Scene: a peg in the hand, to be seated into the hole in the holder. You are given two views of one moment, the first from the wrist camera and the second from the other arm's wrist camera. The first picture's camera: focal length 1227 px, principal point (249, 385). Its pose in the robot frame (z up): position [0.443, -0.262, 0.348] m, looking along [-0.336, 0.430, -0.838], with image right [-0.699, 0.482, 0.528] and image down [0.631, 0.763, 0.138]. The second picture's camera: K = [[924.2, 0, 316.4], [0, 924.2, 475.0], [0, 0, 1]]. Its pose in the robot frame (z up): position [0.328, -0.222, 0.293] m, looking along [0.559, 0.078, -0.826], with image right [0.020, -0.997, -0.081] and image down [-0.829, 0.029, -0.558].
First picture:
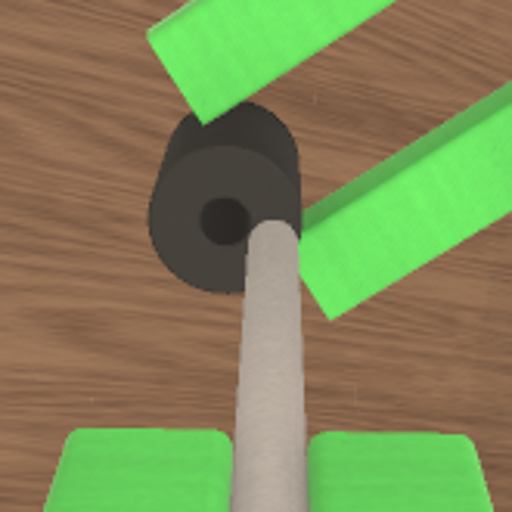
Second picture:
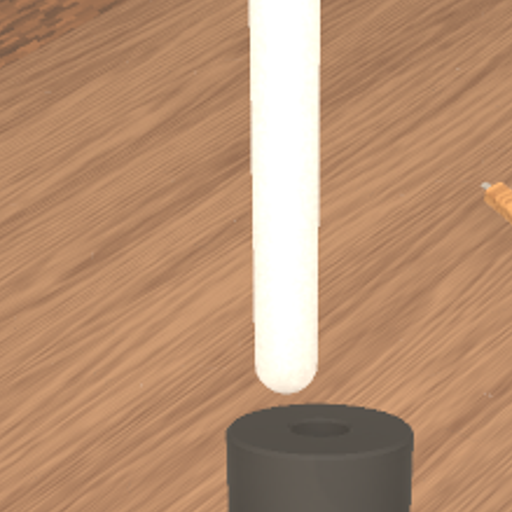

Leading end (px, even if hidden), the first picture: (273, 236)
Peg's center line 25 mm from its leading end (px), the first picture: (271, 321)
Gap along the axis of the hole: 5 mm
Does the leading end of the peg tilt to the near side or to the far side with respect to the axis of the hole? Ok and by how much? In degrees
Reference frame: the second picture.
0 degrees
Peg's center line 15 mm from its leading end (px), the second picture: (285, 224)
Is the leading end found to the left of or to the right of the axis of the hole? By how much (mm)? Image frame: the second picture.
3 mm left
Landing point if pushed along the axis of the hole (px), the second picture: (286, 441)
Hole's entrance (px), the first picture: (224, 223)
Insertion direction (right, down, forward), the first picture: [0.02, -0.44, 0.90]
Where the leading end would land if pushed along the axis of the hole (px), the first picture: (273, 223)
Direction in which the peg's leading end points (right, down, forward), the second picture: [-0.01, 0.94, 0.33]
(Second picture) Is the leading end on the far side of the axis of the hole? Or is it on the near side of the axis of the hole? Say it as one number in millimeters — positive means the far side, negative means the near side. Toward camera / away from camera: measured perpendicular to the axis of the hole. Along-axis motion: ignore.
-5
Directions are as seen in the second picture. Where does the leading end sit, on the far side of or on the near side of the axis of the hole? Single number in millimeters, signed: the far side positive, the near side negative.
-5
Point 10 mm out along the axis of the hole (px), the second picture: (320, 326)
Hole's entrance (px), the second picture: (319, 427)
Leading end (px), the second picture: (286, 392)
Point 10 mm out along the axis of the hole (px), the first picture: (221, 251)
